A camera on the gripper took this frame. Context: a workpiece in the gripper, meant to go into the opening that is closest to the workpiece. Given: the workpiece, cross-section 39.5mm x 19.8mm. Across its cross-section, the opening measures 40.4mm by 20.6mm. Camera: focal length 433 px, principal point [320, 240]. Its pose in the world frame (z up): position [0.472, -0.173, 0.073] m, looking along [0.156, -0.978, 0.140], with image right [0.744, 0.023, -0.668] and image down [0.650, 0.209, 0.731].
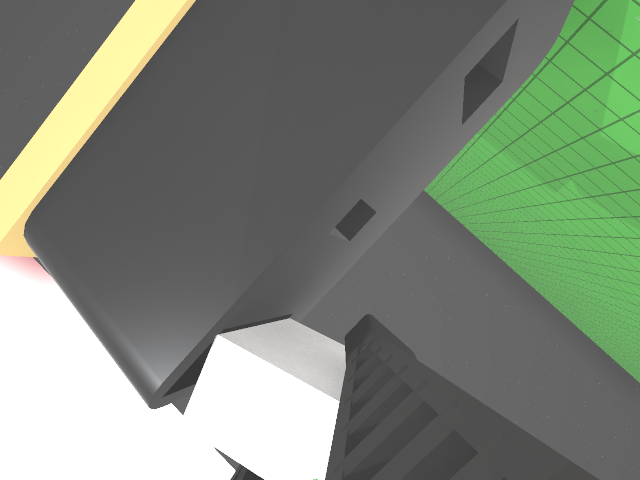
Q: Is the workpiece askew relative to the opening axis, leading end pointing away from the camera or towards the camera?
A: away

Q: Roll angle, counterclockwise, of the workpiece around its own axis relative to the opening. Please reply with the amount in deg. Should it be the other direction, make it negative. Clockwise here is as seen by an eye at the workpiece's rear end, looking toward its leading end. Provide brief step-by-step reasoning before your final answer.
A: Across its leading end, its midline runs from [228, 396] to [257, 325]
Matched to the opening, that would run from [228, 396] to [257, 325]
So it's rolled about 0°
=> 0

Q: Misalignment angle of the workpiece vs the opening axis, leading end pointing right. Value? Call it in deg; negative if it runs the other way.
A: -18

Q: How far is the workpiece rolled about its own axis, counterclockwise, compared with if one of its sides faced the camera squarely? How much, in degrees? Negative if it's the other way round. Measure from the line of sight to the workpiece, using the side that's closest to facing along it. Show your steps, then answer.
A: Across its leading end, its midline runs from [228, 396] to [257, 325]
Square to the camera, that would run from [222, 397] to [262, 326]
So it's rolled about 21° counterclockwise
=> 21

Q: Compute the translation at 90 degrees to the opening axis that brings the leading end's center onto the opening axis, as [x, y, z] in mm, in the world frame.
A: [1.0, -2.2, 0.1]

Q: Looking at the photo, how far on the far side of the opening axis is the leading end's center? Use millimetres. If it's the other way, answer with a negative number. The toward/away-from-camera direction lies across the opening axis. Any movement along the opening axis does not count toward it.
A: -2.2

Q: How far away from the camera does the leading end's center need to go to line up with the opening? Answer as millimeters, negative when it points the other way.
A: 2.2

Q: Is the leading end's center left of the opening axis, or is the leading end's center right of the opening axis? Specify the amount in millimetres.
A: 1.0 mm left

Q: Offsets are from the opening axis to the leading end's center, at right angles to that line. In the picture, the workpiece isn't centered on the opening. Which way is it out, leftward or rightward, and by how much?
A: Leftward, 1.0 mm

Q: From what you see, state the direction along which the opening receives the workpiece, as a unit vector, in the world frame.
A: [-0.91, -0.42, 0.00]

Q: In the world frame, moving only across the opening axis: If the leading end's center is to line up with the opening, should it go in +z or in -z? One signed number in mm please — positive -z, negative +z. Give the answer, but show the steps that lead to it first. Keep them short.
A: Move right ≈ 1.0 mm, along [0.19, -0.40, -0.90]
Move away from the camera ≈ 2.2 mm, along [0.38, -0.81, 0.44]
z: 1.0 × -0.9 + 2.2 × 0.44 = 0.1 mm
=> -0.1

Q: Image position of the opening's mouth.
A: [238, 348]

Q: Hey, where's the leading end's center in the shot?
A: [243, 361]

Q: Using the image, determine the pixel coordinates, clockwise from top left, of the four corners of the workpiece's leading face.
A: [215, 335], [287, 319], [262, 379], [181, 420]

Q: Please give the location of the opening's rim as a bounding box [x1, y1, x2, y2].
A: [161, 313, 293, 398]

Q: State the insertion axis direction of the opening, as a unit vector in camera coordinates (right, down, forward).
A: [-0.69, -0.68, 0.27]

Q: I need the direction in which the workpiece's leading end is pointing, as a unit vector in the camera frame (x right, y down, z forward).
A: [-0.87, -0.37, 0.31]

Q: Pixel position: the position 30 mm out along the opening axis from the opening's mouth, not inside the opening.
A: [319, 444]

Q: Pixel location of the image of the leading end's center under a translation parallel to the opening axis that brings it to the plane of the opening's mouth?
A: [233, 350]
